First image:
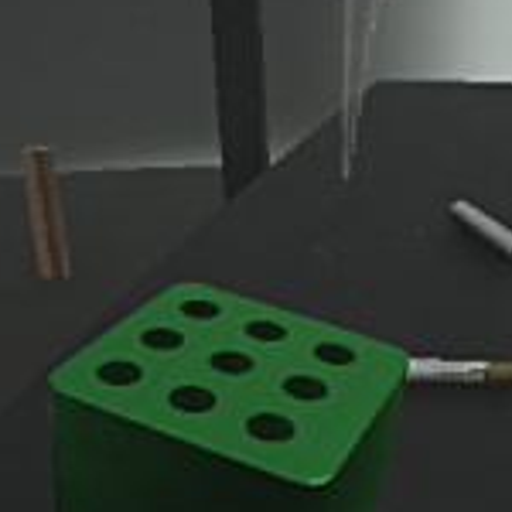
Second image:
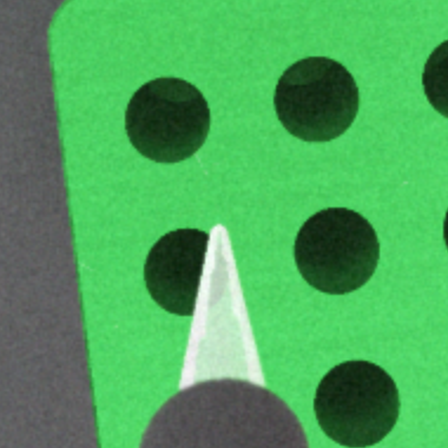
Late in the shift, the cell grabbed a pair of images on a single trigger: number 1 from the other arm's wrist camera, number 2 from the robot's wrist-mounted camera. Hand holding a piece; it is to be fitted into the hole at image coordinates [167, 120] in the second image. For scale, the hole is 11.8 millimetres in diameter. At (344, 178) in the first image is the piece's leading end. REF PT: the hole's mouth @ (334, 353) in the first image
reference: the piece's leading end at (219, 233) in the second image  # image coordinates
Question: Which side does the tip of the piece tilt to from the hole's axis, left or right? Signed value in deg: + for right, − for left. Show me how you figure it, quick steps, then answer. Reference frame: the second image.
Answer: Tip at (219, 233)
30 mm back along its center line: (221, 348)
If it were straight, that would be at (218, 318)
The difference has a component of 3.3 px right
At about 11.44 px/mm, that's 3.3 / 11.44 = 0.3 mm
Its tail end leans asin(0.3 / 30) = 1° that way, so its tip points left
=> -1
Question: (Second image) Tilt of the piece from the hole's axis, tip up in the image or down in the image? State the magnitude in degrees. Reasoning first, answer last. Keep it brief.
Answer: Tip at (219, 233)
30 mm back along its center line: (221, 348)
If it were straight, that would be at (218, 318)
The difference has a component of 30.6 px down in the image
At about 11.68 px/mm, that's 30.6 / 11.68 = 2.6 mm
Its tail end leans asin(2.6 / 30) = 5° that way, so its tip points up in the image
=> 5 deg up
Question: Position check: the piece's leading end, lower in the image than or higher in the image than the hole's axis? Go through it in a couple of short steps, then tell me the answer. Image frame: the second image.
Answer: Tip at (219, 233), hole at (167, 120)
Gap along the axis ≈ 50.4 mm
Pushed straight in, it lands at (219, 142)
Its miss has a component of 22.1 px down in the image
Scale that way ≈ 7.42 px/mm
Offset = 22.1 / 7.42 = 3.0 mm
=> lower
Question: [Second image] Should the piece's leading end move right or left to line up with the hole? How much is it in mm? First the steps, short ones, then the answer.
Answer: Tip at (219, 233), hole at (167, 120)
Gap along the axis ≈ 50.4 mm
Pushed straight in, it lands at (219, 142)
Its miss has a component of 52.2 px right
Scale that way ≈ 7.32 px/mm
Offset = 52.2 / 7.32 = 7.1 mm
=> 7.1 mm left
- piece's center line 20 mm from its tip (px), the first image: (352, 96)
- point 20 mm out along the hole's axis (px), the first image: (347, 287)
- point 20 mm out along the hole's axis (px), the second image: (162, 148)
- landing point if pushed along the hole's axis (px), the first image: (311, 359)
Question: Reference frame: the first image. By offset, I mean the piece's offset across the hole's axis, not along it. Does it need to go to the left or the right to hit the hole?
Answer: right
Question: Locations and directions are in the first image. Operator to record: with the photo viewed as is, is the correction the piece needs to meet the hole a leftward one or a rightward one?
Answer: Rightward
